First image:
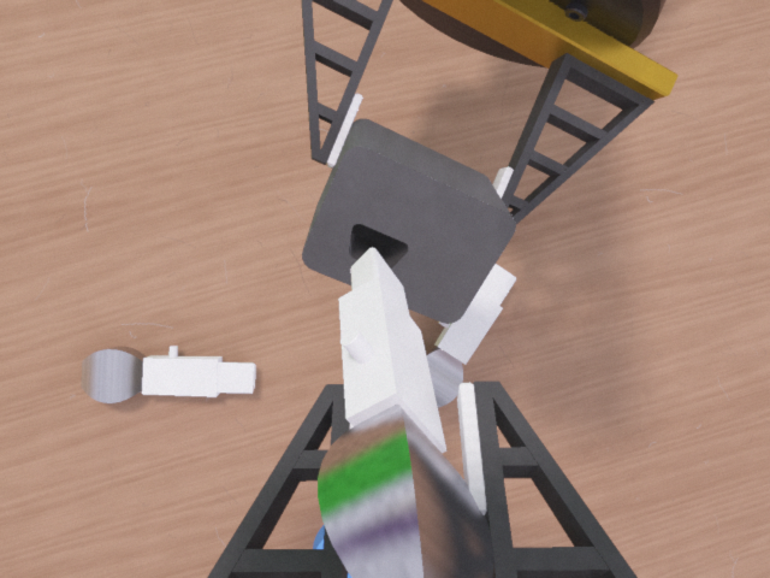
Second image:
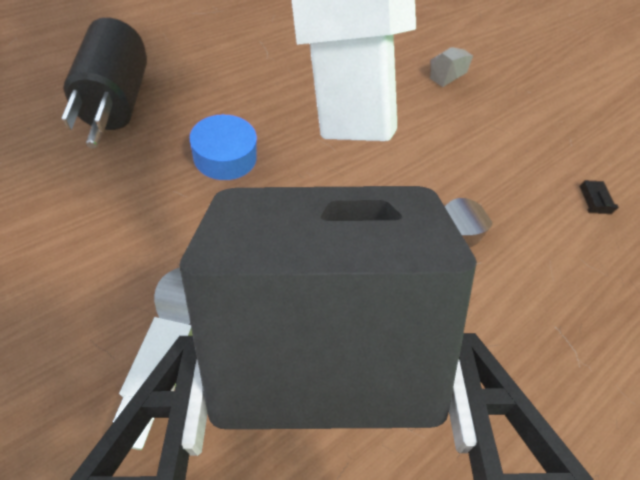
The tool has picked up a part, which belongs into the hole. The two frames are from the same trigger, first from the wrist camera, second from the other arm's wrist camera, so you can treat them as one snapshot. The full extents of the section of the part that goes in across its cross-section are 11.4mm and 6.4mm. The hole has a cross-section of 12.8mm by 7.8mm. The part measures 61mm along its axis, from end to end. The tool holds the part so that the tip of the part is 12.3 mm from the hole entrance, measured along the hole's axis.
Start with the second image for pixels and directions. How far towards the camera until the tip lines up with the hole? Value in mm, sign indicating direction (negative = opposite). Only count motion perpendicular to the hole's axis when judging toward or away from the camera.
0.0

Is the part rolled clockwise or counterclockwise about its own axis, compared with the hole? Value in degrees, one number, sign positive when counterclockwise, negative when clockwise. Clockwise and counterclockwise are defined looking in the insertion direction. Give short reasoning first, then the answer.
Across its tip, its midline runs from [332, 133] to [396, 135]
Matched to the hole, that would run from [327, 138] to [399, 129]
So it's rolled about 33° clockwise
=> -33

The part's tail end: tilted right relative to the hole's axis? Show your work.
Tip at [363, 134]
10 mm back along its center line: [357, 61]
If it were straight, that would be at [365, 61]
The difference has a component of 8.3 px left
At about 7.34 px/mm, that's 8.3 / 7.34 = 1.1 mm
Its tail end leans asin(1.1 / 10) = 6° that way, so its tip points right
=> No

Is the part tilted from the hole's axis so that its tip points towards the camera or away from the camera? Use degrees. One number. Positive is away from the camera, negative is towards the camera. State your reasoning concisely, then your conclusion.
If it were straight, the part would be seen about 75° from end-on
It's seen about 77° from end-on
Its tail end leans 77 - 75 = 2° away from the camera, so its tip points towards the camera
=> -2
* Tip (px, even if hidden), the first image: [375, 275]
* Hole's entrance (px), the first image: [375, 249]
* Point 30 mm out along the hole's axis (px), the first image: [374, 324]
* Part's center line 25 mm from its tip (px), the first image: [387, 360]
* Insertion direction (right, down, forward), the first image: [-0.01, -0.47, 0.88]
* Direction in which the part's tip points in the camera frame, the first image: [-0.09, -0.54, 0.84]
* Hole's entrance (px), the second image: [360, 210]
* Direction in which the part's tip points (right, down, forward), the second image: [0.12, 0.89, 0.44]
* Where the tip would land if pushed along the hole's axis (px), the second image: [360, 210]
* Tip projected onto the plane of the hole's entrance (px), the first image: [375, 249]
